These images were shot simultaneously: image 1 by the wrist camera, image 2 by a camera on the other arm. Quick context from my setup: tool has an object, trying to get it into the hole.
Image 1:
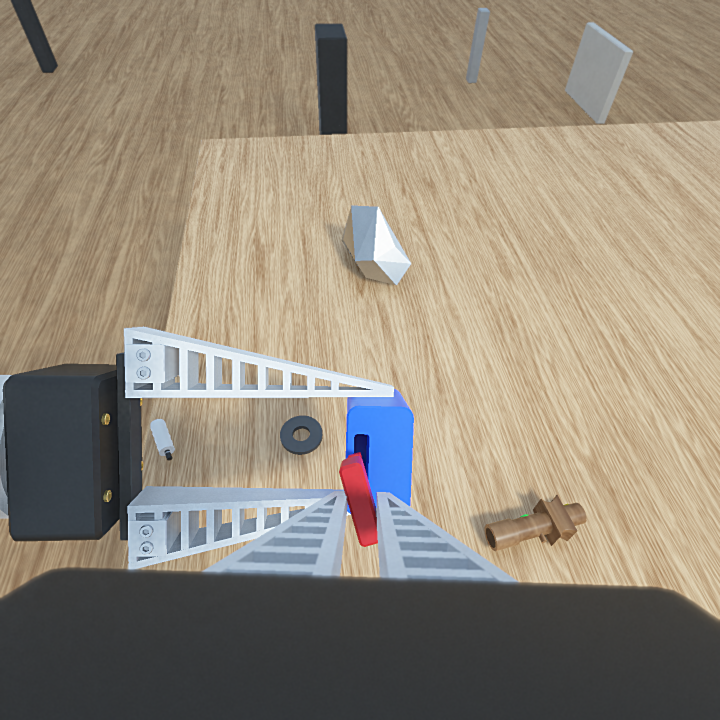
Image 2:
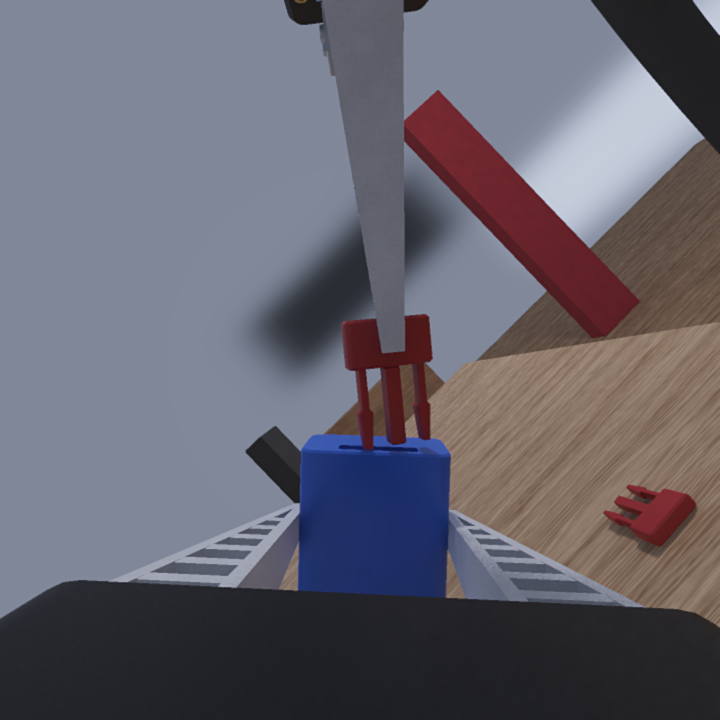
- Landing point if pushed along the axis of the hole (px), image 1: (361, 477)
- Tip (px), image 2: (396, 443)
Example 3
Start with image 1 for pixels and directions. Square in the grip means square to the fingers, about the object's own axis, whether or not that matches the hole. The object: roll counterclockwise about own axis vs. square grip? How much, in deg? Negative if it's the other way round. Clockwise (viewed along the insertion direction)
17.7
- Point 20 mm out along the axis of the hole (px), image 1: (362, 479)
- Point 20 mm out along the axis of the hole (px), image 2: (380, 389)
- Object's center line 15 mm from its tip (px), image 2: (392, 399)
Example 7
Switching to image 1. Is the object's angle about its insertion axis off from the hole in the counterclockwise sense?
Yes.
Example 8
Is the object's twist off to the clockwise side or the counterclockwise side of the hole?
counterclockwise
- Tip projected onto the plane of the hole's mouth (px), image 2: (396, 448)
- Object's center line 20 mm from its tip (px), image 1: (361, 489)
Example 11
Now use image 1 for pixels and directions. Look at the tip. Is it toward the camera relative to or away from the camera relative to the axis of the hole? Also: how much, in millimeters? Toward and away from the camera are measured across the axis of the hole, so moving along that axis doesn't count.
Away, 6 mm
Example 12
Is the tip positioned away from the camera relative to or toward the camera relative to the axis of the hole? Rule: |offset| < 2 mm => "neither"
Away
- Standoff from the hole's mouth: 2 mm
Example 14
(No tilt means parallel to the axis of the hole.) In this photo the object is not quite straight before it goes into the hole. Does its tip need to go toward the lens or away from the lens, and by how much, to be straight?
Toward the lens, 7.2°
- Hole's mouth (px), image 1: (361, 463)
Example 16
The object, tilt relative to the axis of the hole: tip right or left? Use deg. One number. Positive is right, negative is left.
1.3
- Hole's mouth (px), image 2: (378, 448)
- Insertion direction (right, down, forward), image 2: [-0.03, 1.00, 0.03]
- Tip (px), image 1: (361, 478)
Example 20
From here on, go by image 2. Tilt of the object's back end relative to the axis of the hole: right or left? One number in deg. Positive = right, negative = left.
-7.0
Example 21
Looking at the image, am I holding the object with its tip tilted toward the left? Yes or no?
No
